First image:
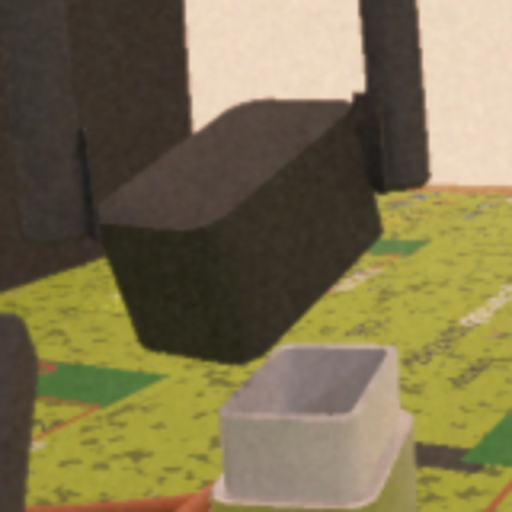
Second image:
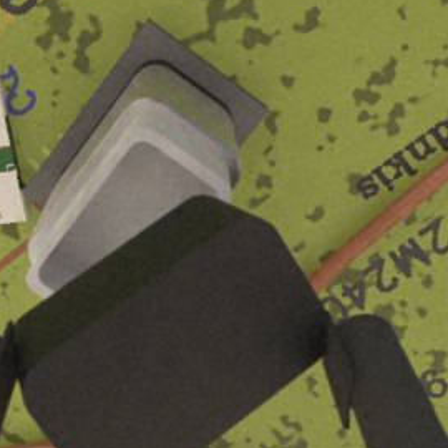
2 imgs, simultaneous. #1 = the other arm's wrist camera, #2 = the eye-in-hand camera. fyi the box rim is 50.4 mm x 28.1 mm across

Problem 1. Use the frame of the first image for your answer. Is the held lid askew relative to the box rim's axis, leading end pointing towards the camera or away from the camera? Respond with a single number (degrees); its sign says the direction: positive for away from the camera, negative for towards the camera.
+16
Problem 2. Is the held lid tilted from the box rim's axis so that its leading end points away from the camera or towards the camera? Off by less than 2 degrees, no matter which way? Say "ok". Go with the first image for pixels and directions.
Away
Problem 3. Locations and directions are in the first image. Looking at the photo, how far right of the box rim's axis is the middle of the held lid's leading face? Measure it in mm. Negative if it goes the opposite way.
-9.1
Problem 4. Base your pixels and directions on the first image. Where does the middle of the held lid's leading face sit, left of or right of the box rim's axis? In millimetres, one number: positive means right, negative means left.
-9.1
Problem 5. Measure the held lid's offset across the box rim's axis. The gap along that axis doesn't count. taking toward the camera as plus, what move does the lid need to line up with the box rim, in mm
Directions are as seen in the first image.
+8.1 mm
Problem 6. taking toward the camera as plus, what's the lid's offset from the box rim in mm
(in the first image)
-8.1 mm
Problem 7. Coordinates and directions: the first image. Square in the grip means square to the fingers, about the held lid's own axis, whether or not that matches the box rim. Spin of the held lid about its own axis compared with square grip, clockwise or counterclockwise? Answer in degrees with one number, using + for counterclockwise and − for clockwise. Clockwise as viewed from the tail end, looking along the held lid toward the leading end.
+31
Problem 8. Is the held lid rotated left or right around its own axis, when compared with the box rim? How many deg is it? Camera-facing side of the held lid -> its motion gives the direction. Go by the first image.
22 degrees left
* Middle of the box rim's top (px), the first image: x=314, y=378
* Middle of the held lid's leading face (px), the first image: x=264, y=284
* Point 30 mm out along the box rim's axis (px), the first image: x=305, y=237
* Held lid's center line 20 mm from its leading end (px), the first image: x=239, y=201
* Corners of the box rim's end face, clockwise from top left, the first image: x=281, y=343, x=400, y=345, x=354, y=421, x=212, y=416
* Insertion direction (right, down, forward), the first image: [0.06, 0.97, 0.23]
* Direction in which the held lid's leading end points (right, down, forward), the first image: [0.24, 0.84, 0.49]
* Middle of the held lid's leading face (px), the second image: x=147, y=315
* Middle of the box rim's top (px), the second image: x=127, y=237
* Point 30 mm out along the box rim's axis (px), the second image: x=116, y=293
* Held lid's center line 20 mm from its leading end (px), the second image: x=171, y=344
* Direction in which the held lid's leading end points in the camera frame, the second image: [-0.27, -0.11, 0.96]
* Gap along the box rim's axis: 19.1 mm
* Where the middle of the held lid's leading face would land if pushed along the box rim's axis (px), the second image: x=151, y=278
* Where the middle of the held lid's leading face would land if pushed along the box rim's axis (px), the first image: x=270, y=369
